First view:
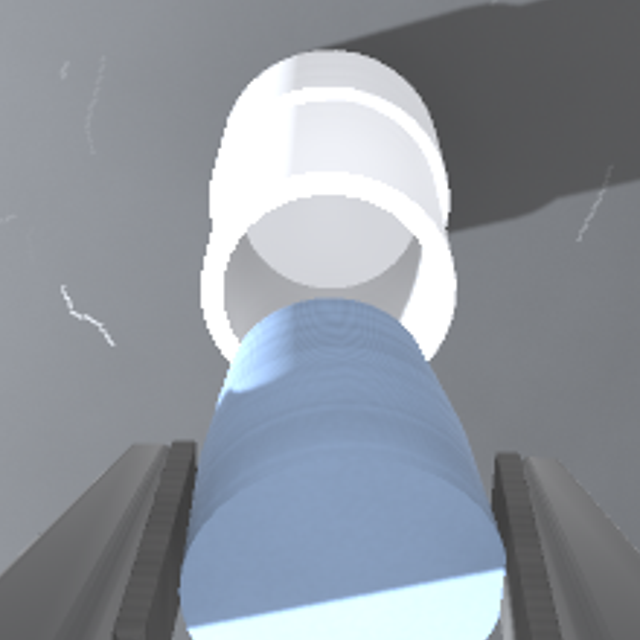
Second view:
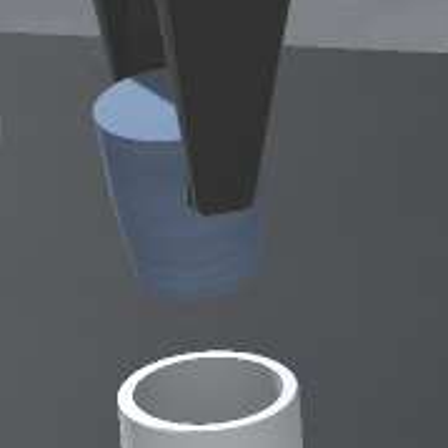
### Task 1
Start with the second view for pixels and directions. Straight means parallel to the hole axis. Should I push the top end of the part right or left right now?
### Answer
Right
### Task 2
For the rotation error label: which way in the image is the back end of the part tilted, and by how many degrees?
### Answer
Left, 3°
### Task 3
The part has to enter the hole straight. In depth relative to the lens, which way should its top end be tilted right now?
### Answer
Away from the lens
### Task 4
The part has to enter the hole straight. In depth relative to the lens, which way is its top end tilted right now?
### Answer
Toward the lens
